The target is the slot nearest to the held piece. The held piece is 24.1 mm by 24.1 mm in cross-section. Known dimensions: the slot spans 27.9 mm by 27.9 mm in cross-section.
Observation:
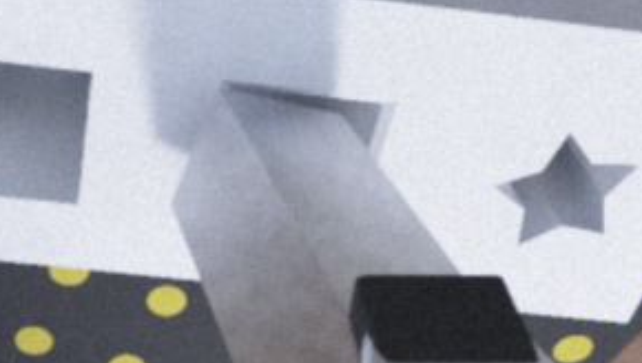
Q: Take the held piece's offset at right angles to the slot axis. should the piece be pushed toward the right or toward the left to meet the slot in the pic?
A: toward the right

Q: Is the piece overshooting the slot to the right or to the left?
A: left

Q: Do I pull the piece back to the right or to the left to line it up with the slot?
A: right

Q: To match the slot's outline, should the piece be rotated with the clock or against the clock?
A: against

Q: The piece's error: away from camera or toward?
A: Toward the camera.

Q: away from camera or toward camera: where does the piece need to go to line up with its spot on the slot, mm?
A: away from camera, 6 mm

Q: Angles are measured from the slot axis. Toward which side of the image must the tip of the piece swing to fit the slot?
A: Right

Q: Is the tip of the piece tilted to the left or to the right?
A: The tip is tilted to the left.

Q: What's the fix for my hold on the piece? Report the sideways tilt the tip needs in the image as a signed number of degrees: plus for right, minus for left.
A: 12°
